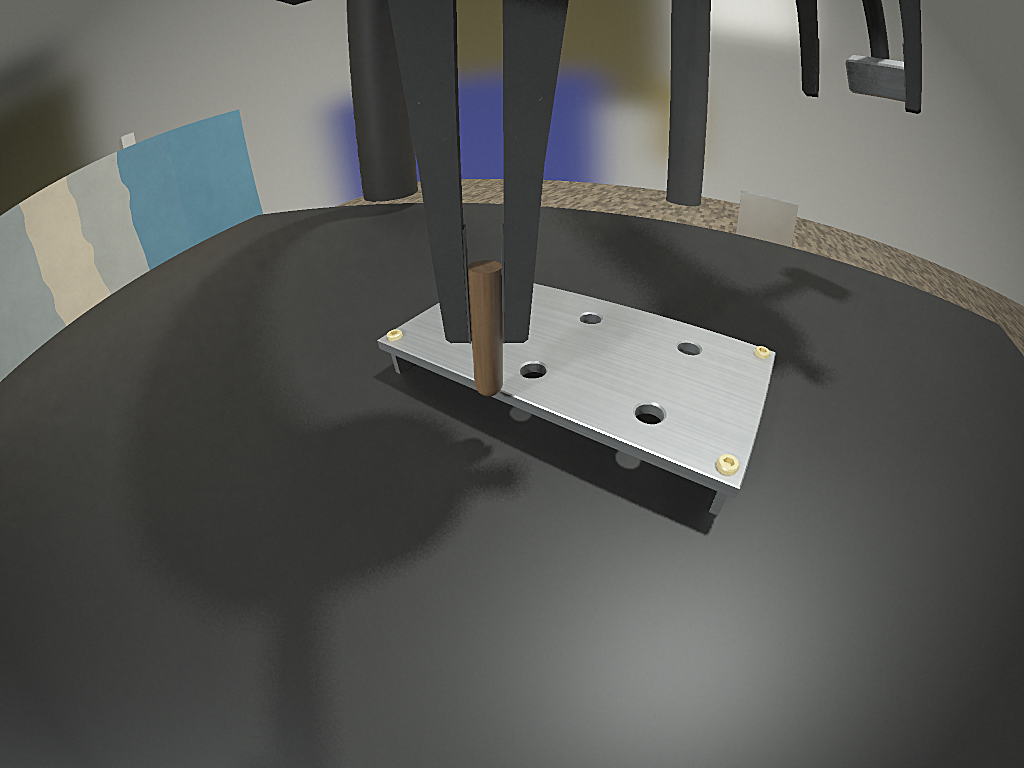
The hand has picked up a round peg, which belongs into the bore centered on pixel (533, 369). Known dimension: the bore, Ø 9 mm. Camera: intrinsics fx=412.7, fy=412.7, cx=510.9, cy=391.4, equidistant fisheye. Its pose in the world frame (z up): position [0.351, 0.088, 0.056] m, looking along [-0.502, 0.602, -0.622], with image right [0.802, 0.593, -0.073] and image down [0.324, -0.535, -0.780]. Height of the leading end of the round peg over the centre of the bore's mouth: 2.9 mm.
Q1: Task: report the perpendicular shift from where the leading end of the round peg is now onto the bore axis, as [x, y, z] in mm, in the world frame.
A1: [2.2, 20.3, 0.0]

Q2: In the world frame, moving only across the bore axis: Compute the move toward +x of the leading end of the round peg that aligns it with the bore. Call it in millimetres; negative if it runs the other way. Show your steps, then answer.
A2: Move to the right ≈ 14.6 mm, along [0.77, 0.64, 0.00]
Move further from the camera ≈ 14.2 mm, along [-0.64, 0.77, 0.00]
x: 14.6 × 0.77 + 14.2 × -0.64 = 2.2 mm
Answer: 2.2

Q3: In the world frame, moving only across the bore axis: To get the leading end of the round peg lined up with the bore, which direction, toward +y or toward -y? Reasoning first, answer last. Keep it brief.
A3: Move to the right ≈ 14.6 mm, along [0.77, 0.64, 0.00]
Move further from the camera ≈ 14.2 mm, along [-0.64, 0.77, 0.00]
y: 14.6 × 0.64 + 14.2 × 0.77 = 20.3 mm
Answer: +y

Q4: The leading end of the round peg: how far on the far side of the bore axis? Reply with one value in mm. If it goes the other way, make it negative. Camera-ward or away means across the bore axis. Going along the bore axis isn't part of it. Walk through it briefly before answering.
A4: Leading end at (489,392), bore at (533,369)
Gap along the axis ≈ 2.9 mm
Pushed straight in, it lands at (490,400)
Its miss has a component of 26.7 px nearer to the camera
Scale that way ≈ 1.88 px/mm
Offset = 26.7 / 1.88 = 14.2 mm
Answer: -14.2

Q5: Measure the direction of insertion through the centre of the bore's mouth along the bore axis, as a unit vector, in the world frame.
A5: [0.00, 0.00, -1.00]

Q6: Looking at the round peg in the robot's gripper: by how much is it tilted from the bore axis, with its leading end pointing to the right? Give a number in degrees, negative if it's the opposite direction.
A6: -4

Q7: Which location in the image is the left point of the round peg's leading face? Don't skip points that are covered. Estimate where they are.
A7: (482,393)

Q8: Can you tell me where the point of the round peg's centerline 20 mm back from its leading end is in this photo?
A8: (487,337)

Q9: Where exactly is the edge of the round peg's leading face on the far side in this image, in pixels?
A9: (489,388)

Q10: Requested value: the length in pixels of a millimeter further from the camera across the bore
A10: 1.7

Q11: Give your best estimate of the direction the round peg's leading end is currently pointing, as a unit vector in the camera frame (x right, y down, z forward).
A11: [0.00, 0.76, 0.64]

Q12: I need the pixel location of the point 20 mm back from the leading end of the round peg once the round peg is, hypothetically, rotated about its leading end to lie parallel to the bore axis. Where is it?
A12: (481,336)
